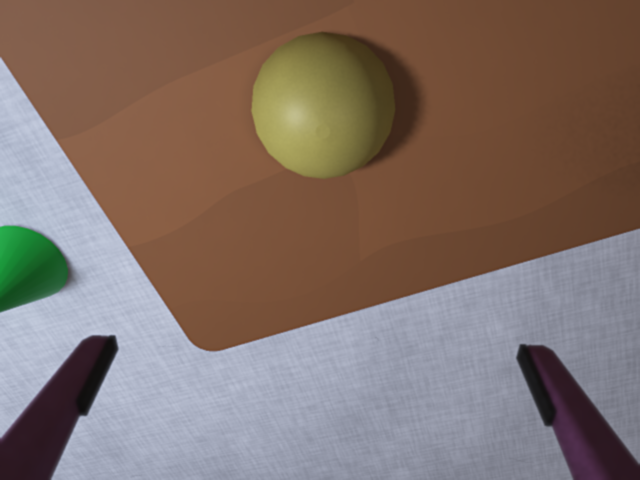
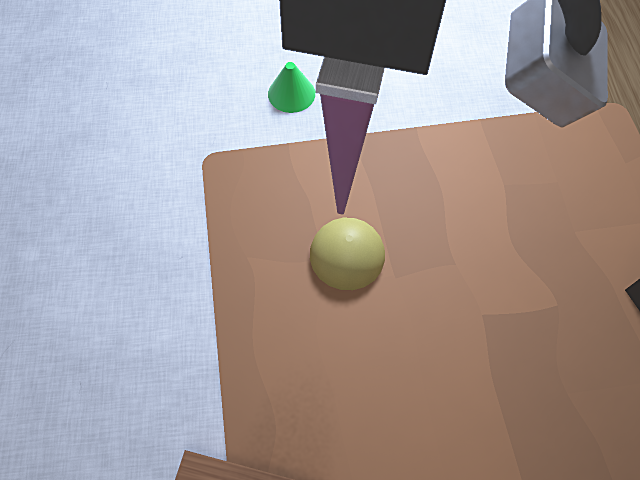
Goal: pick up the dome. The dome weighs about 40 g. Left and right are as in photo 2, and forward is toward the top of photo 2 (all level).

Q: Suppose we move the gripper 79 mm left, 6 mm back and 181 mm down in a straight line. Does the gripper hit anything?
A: Yes
